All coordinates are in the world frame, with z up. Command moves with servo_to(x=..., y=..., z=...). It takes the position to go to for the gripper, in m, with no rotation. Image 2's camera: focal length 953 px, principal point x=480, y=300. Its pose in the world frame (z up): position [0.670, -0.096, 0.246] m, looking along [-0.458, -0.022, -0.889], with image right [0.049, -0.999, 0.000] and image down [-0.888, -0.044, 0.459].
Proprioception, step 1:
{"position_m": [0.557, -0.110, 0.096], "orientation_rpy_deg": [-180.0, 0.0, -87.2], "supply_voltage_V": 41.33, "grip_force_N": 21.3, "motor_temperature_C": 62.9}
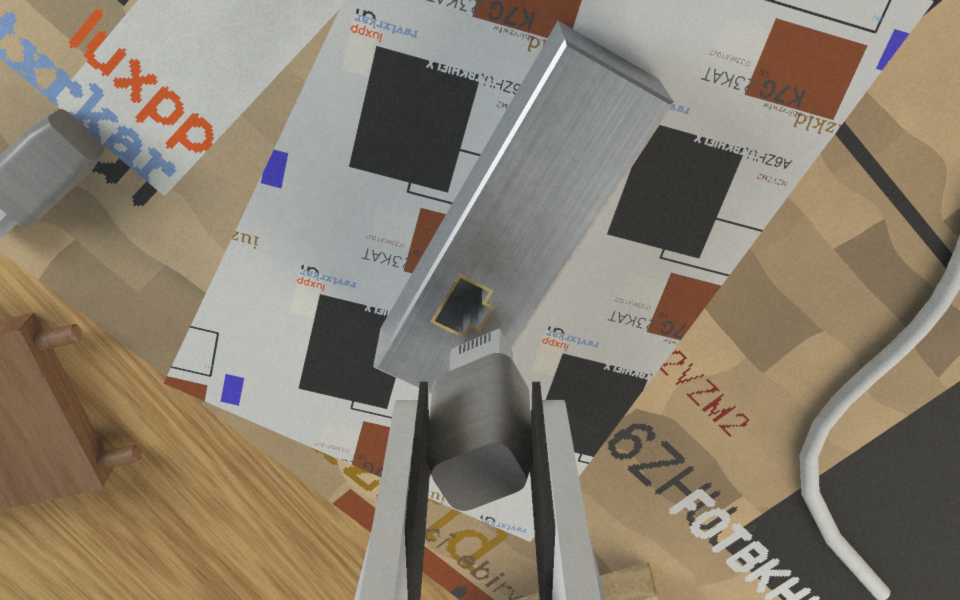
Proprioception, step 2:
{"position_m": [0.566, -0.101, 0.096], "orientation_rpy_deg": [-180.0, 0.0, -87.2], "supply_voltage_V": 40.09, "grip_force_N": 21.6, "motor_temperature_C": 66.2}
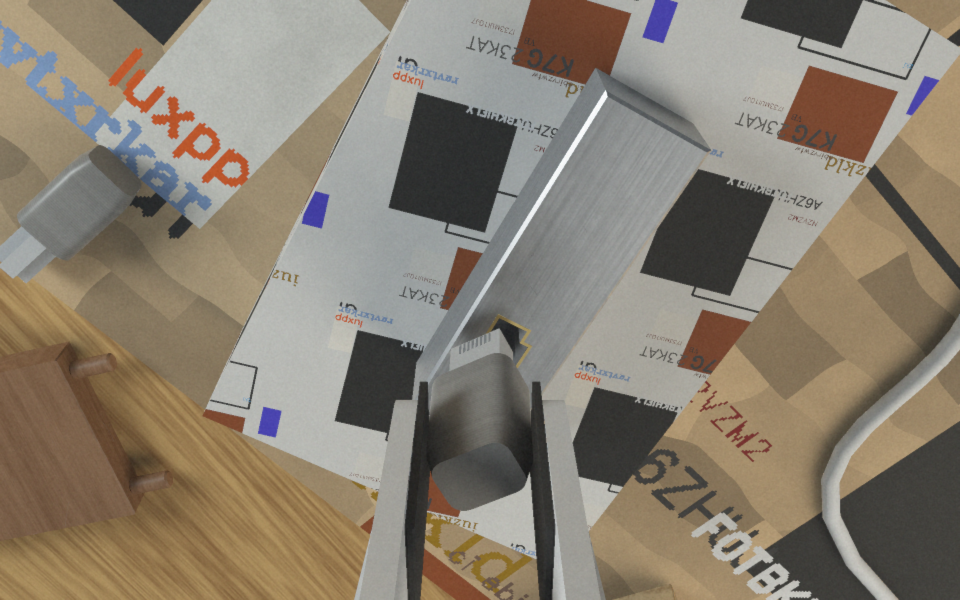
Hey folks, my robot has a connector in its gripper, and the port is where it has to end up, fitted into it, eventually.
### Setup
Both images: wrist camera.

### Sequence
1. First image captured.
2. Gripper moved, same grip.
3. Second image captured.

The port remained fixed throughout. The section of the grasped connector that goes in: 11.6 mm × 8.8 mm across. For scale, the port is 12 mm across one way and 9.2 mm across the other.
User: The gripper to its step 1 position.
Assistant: servo_to(x=0.557, y=-0.110, z=0.096)

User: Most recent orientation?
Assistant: [-180.0, 0.0, -87.2]

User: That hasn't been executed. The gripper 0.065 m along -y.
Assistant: servo_to(x=0.566, y=-0.166, z=0.096)

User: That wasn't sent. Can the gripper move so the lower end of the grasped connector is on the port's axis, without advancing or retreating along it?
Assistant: servo_to(x=0.564, y=-0.105, z=0.096)
